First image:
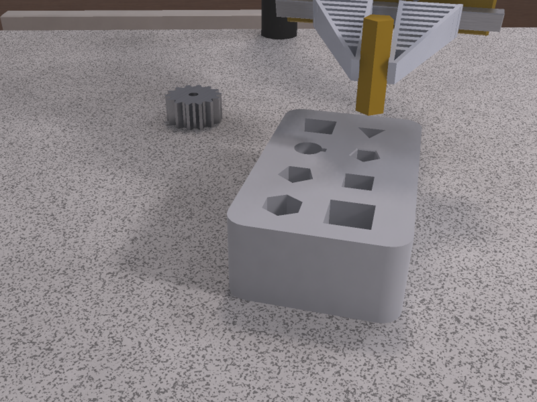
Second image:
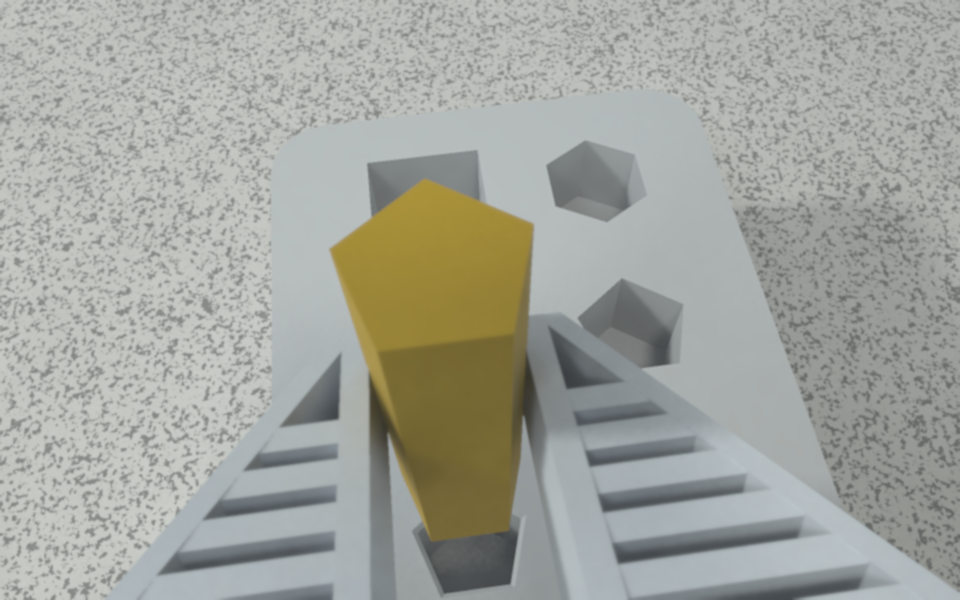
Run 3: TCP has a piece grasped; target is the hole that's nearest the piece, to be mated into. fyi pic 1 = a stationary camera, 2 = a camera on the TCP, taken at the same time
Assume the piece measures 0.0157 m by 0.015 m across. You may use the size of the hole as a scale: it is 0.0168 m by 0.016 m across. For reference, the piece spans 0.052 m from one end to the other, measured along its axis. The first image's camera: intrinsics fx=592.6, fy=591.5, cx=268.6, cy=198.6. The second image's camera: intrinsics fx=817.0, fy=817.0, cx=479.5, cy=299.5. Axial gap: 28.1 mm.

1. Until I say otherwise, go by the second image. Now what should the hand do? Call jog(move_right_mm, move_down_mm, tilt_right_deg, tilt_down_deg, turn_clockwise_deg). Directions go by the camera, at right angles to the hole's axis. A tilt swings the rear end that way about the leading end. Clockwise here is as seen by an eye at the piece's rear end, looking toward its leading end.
jog(0.1, 0.1, 0, 0, 0)
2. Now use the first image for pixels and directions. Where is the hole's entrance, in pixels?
(365, 154)
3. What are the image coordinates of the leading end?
(369, 110)
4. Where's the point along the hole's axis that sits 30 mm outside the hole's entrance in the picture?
(369, 107)
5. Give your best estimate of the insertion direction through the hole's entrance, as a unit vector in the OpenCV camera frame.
[-0.01, 0.86, 0.51]
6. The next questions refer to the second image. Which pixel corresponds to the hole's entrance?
(471, 541)
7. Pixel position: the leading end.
(463, 484)
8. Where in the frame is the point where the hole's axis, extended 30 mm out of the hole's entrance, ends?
(463, 480)
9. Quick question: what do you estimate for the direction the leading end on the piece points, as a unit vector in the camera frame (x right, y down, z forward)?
[0.02, 0.51, 0.86]
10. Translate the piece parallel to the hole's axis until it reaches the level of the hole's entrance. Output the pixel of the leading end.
(470, 540)
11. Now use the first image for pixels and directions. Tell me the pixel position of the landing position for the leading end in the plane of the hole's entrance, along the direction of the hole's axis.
(365, 154)
